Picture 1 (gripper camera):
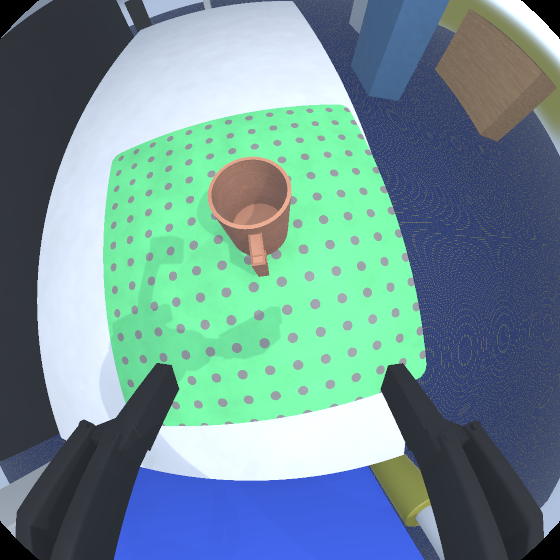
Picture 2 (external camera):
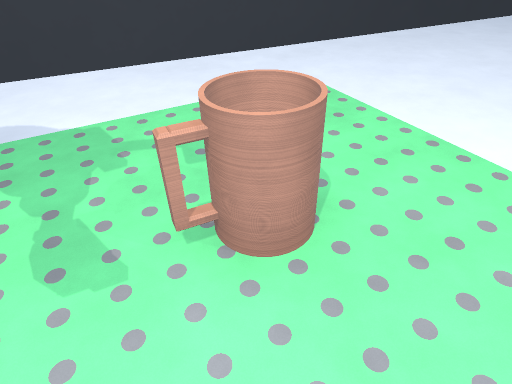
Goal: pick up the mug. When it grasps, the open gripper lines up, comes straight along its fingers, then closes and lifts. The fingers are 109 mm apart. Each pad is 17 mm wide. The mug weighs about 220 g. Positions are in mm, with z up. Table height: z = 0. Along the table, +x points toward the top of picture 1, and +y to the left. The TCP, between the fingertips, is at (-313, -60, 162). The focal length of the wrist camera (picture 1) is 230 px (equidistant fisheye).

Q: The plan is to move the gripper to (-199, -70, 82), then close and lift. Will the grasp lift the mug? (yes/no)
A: no
